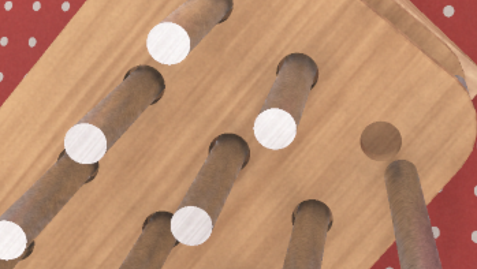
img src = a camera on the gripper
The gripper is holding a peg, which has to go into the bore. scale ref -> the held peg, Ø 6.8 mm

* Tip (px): (400, 174)
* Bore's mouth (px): (380, 141)
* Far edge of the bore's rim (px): (380, 161)
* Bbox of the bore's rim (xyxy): [360, 121, 401, 161]
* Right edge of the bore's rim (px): (401, 141)
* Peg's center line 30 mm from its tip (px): (418, 256)
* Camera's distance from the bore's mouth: 19.8 cm
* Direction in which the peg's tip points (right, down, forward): [-0.10, -0.32, 0.94]
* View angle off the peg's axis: 27.9°
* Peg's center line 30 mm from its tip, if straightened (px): (402, 234)
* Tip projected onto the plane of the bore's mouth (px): (400, 173)
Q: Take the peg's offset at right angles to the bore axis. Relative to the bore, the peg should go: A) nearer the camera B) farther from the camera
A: A
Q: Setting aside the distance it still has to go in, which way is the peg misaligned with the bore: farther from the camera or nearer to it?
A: Farther
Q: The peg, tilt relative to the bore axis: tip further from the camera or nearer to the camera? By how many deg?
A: Nearer, 7.8°
